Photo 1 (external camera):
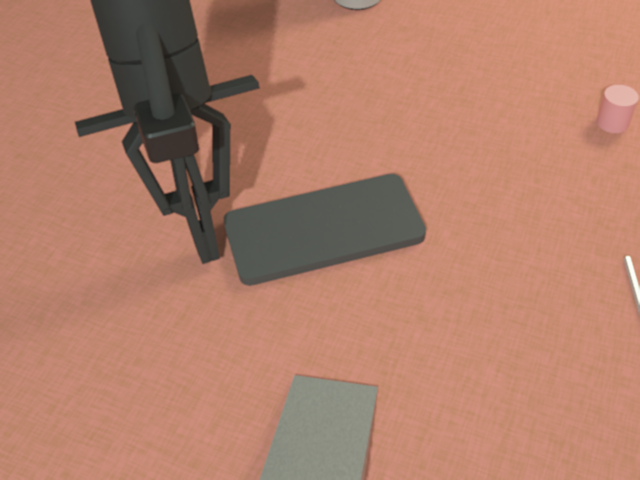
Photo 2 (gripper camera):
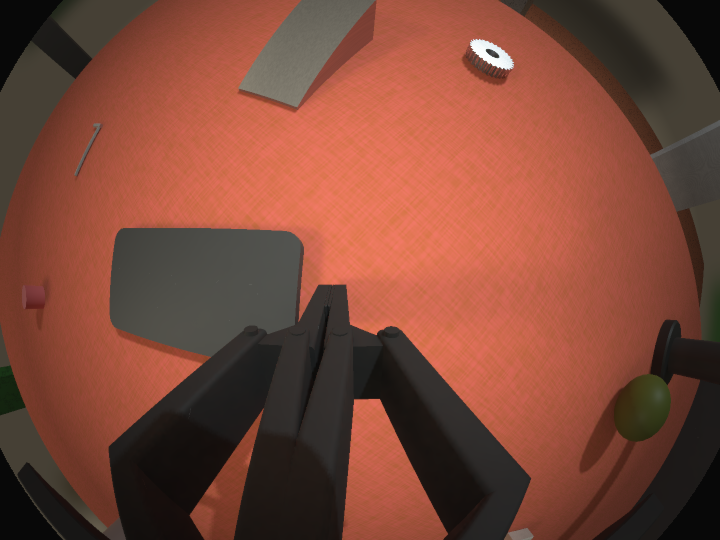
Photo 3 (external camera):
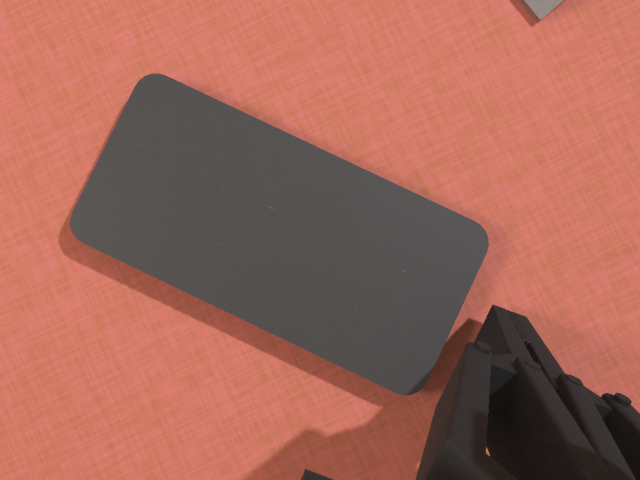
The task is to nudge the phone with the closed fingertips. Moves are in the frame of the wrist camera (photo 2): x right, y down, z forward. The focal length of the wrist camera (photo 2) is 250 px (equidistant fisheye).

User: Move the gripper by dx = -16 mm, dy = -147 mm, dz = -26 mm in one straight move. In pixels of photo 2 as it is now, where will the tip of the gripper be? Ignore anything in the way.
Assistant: (308, 42)

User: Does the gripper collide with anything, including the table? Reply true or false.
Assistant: false

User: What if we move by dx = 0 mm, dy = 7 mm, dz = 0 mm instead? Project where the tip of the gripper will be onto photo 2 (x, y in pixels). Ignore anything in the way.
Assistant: (333, 317)

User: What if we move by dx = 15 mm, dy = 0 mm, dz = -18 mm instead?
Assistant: (362, 310)

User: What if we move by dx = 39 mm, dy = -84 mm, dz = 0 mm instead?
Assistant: (406, 149)
